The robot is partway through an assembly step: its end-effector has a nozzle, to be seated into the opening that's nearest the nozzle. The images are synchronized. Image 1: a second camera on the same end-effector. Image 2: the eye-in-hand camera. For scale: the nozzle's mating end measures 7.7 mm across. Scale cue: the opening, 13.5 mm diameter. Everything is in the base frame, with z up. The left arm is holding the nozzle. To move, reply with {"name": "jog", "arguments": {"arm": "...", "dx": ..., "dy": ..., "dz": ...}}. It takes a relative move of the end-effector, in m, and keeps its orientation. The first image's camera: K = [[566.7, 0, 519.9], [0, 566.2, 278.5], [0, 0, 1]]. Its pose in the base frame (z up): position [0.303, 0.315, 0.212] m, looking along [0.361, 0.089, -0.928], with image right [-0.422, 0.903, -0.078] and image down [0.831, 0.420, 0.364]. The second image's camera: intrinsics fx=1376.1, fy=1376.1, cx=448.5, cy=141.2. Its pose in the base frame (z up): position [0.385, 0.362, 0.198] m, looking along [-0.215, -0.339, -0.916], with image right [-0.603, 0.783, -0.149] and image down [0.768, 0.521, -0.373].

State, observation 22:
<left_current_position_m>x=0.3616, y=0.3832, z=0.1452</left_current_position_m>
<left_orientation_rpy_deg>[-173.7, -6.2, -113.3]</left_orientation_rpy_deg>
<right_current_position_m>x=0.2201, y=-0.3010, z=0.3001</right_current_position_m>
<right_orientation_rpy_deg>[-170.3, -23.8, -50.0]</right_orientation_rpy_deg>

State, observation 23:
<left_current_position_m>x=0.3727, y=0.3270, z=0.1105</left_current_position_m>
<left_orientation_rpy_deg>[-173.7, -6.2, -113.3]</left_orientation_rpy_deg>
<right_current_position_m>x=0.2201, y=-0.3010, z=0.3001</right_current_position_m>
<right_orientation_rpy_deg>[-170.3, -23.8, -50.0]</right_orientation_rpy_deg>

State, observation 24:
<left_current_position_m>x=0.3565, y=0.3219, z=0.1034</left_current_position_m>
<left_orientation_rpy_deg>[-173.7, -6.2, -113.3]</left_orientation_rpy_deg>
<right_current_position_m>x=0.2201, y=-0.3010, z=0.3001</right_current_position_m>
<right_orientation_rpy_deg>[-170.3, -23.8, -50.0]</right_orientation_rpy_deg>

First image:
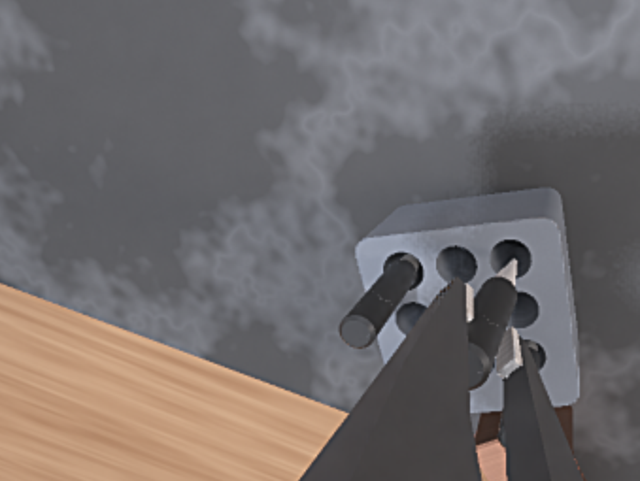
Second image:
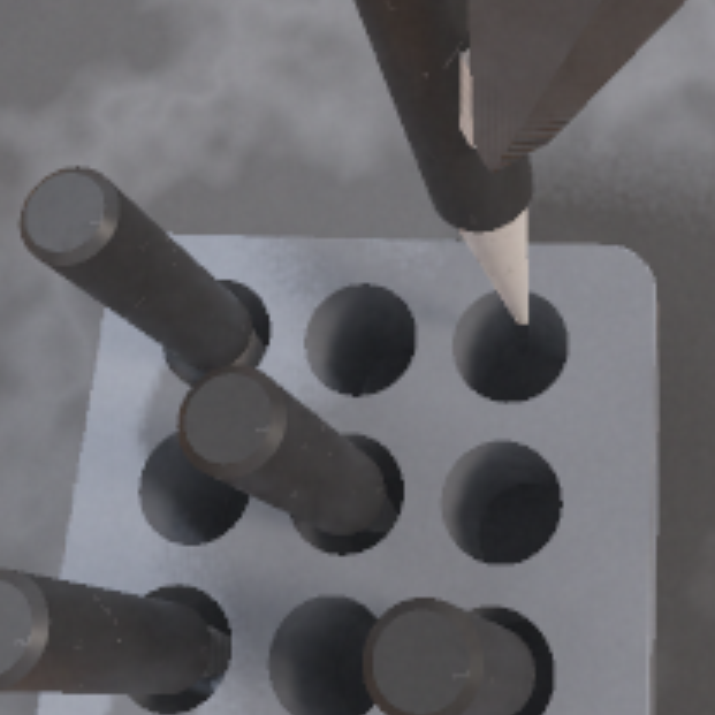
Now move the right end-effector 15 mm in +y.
{"name": "jog", "arguments": {"arm": "right", "dx": 0.0000, "dy": 0.0150, "dz": 0.0000}}
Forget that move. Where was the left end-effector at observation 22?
x=0.3616, y=0.3832, z=0.1452
